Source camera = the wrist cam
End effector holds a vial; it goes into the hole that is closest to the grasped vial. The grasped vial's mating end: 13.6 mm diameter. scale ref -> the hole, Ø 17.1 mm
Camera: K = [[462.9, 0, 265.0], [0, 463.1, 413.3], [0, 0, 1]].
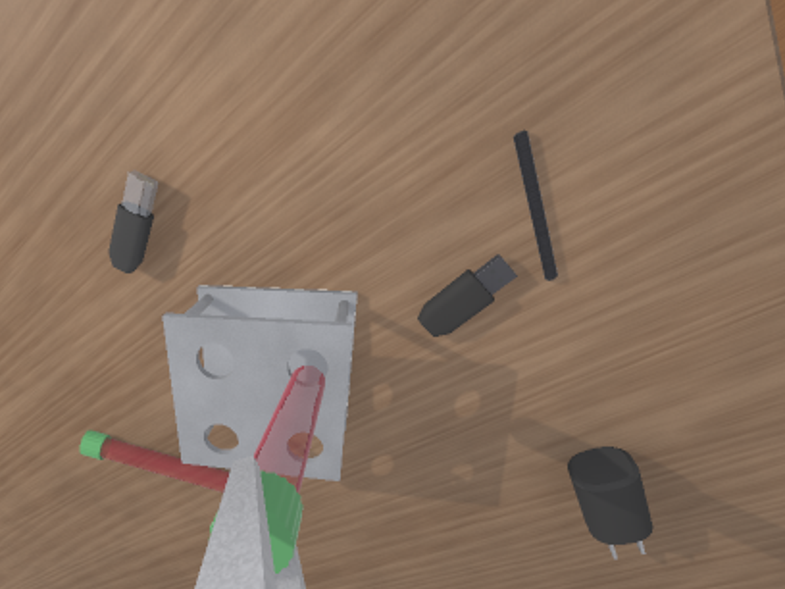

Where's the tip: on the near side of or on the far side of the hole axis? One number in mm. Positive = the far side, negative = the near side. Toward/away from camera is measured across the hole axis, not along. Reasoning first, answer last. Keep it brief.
Tip at (308, 381), hole at (307, 368)
Gap along the axis ≈ 13.4 mm
Pushed straight in, it lands at (312, 367)
Its miss has a component of 2.2 px to the near side
Scale that way ≈ 2.2 px/mm
Offset = 2.2 / 2.2 = 1.0 mm
Answer: -1.0

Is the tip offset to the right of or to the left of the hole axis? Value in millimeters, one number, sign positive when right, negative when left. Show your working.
Tip at (308, 381), hole at (307, 368)
Gap along the axis ≈ 13.4 mm
Pushed straight in, it lands at (312, 367)
Its miss has a component of 4.1 px right
Scale that way ≈ 2.42 px/mm
Offset = 4.1 / 2.42 = 1.7 mm
Answer: 1.7

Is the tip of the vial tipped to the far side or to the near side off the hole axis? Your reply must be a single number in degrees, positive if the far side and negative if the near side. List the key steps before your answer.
If it were straight, the vial would be seen about 27° from end-on
It's seen about 19° from end-on
Its back end leans 27 - 19 = 8° to the near side, so its tip points to the far side
Answer: 8

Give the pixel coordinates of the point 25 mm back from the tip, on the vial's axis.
(299, 404)

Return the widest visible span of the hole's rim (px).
41

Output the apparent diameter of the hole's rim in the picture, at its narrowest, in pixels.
37

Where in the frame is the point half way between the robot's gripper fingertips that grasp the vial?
(265, 496)

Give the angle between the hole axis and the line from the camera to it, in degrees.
25

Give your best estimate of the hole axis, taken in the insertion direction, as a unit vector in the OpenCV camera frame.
[0.20, -0.50, 0.84]

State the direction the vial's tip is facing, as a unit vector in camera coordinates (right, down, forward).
[0.19, -0.38, 0.91]
